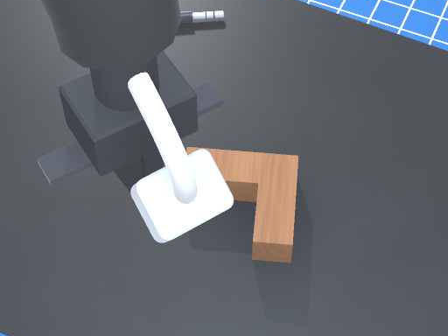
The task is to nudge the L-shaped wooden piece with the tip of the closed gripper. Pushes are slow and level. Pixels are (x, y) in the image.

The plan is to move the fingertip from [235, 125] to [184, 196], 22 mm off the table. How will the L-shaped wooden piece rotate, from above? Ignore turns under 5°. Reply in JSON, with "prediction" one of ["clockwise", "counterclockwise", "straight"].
{"prediction": "counterclockwise"}
